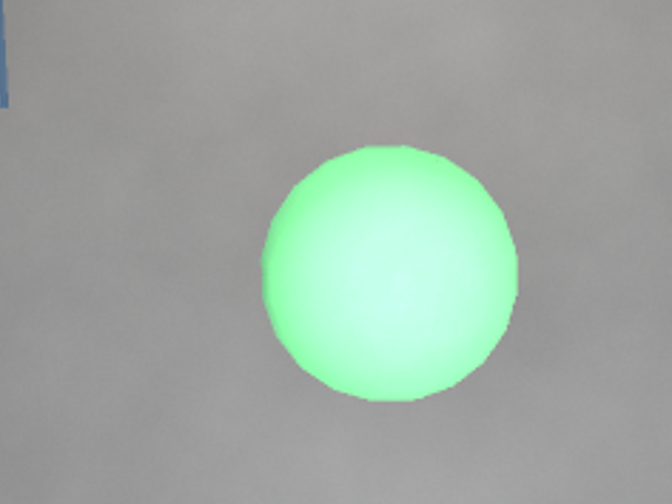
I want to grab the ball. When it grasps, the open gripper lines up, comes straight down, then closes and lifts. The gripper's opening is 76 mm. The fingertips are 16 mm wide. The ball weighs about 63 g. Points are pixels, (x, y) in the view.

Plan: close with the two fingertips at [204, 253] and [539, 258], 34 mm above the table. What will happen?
It's held firmly, and lifts cleanly.
